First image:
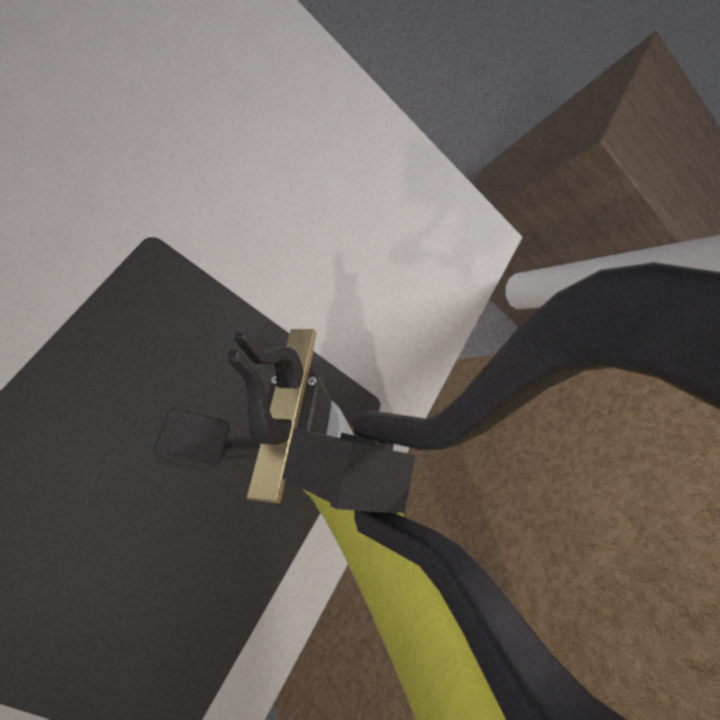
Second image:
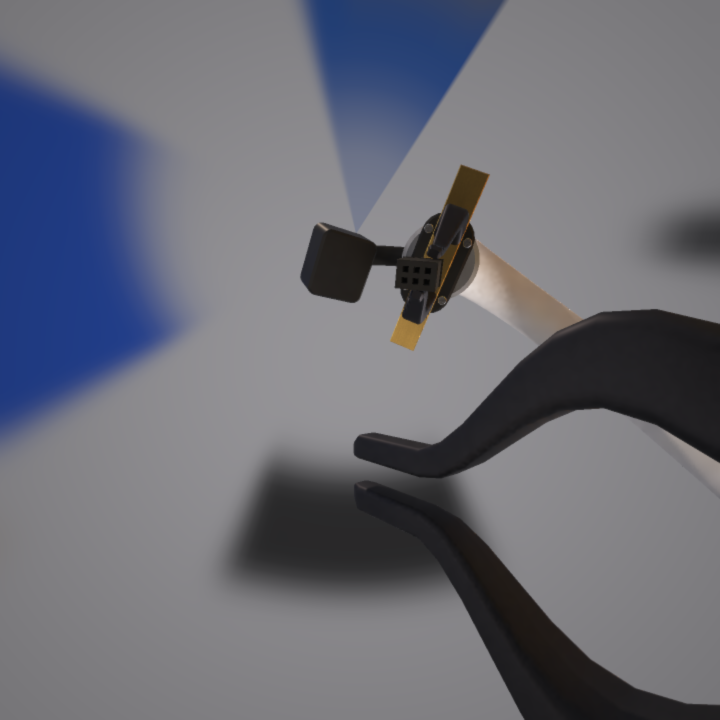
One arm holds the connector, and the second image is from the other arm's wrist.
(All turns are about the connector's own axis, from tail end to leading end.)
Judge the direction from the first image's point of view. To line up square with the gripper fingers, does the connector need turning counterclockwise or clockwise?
Counterclockwise
